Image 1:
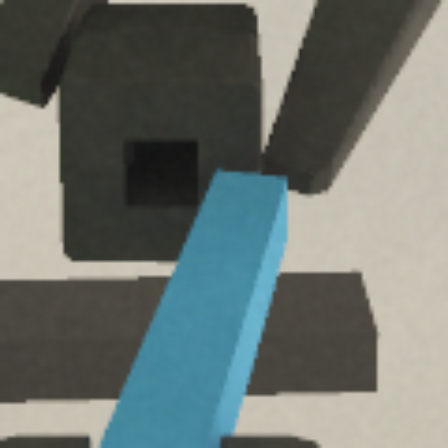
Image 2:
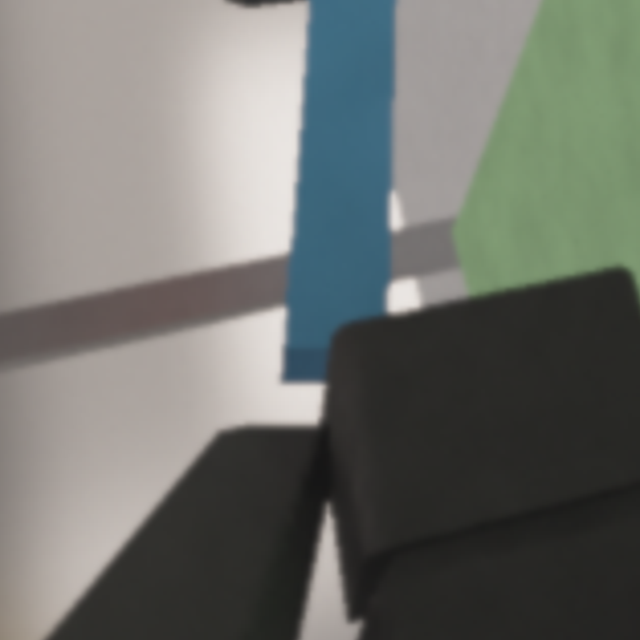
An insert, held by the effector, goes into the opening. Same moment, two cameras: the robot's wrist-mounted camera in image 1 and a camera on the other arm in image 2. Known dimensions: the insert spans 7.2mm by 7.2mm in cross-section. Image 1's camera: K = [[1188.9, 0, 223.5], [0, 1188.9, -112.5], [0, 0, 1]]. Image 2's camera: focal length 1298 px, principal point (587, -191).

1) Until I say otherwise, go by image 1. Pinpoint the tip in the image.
(251, 206)
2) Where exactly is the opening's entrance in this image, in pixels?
(161, 174)
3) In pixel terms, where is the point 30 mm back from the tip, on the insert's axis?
(182, 404)
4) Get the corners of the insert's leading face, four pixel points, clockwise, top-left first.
(216, 170), (288, 177), (286, 242), (216, 234)
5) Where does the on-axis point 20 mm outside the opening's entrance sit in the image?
(149, 287)
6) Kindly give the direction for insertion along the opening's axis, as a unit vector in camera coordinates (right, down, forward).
[0.00, -0.25, 0.97]
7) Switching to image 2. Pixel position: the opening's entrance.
(469, 346)
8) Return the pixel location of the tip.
(333, 366)
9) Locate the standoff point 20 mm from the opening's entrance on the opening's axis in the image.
(414, 97)
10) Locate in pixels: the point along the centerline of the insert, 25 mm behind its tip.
(348, 60)
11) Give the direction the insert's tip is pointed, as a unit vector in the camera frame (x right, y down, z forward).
[0.08, 0.74, -0.67]
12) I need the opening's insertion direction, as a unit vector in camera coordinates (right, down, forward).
[0.27, 0.75, -0.61]
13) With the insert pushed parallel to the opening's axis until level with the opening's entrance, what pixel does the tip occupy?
(336, 388)
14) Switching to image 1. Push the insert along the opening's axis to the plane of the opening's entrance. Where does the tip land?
(251, 198)
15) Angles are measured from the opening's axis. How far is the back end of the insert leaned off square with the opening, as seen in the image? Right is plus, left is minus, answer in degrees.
-12°
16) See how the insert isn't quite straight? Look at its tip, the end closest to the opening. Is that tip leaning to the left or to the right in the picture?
Right
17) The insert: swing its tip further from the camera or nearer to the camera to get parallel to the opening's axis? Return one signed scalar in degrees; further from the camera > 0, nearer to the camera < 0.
+1
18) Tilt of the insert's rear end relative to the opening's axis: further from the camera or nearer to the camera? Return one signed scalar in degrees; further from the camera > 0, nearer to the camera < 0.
+1
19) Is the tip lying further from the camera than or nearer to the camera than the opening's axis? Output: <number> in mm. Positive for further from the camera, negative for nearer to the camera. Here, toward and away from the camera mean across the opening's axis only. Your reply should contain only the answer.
+2.5
